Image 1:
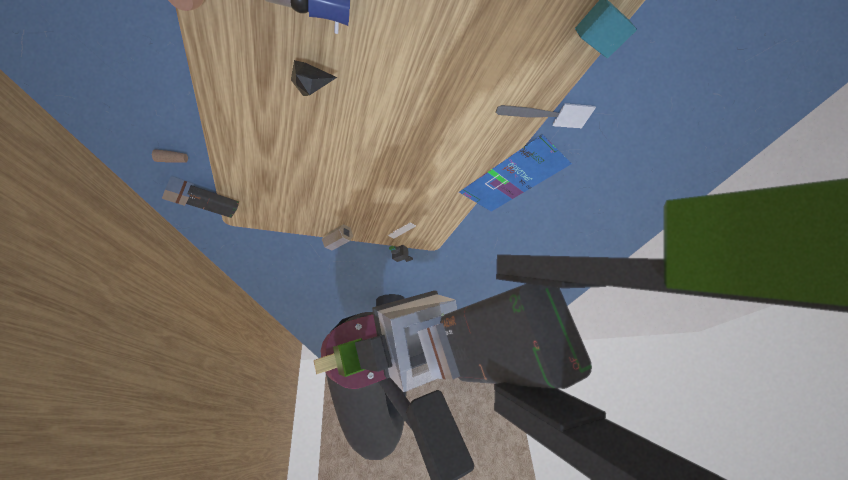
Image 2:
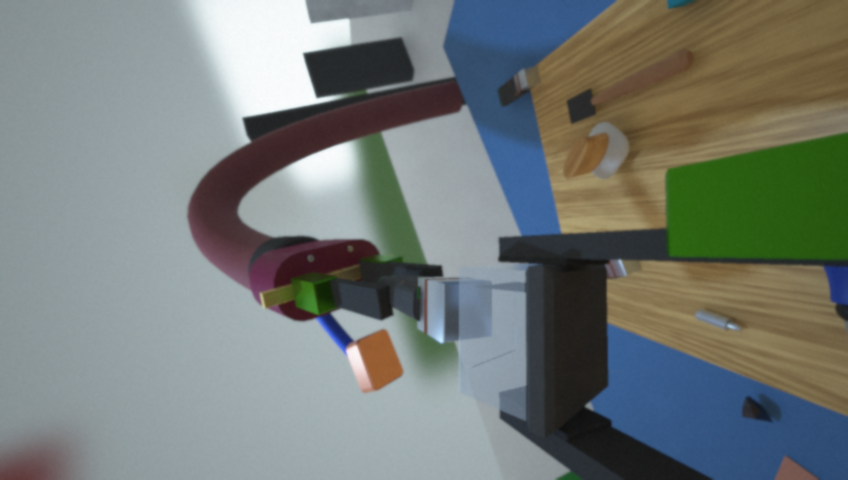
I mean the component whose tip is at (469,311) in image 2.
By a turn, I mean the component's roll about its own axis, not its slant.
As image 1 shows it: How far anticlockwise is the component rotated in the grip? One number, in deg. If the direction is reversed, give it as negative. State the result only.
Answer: 14
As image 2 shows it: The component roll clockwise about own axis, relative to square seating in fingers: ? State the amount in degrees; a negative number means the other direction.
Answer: 14
